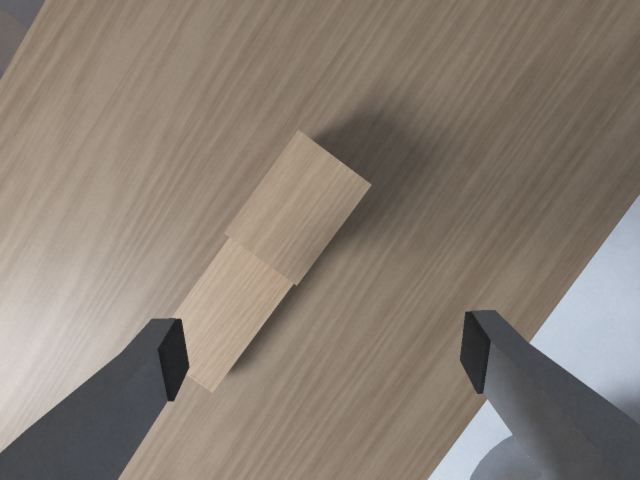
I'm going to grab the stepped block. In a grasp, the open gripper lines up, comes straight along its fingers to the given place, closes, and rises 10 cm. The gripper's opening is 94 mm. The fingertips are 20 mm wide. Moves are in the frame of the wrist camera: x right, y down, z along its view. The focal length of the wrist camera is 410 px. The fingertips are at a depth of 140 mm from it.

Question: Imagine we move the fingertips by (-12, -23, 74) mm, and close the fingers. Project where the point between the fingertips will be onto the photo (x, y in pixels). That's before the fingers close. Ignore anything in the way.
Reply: (298, 260)

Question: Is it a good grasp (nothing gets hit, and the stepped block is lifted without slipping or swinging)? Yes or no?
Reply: No

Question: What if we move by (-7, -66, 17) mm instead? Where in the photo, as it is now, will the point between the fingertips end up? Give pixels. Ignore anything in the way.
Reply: (304, 155)

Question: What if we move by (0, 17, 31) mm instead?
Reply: (322, 361)

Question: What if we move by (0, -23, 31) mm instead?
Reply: (323, 264)

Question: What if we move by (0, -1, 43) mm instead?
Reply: (322, 312)

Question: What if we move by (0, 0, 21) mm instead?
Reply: (323, 326)

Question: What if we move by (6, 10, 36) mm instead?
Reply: (337, 342)

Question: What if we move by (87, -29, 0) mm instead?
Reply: (578, 255)

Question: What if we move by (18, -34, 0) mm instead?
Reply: (378, 240)
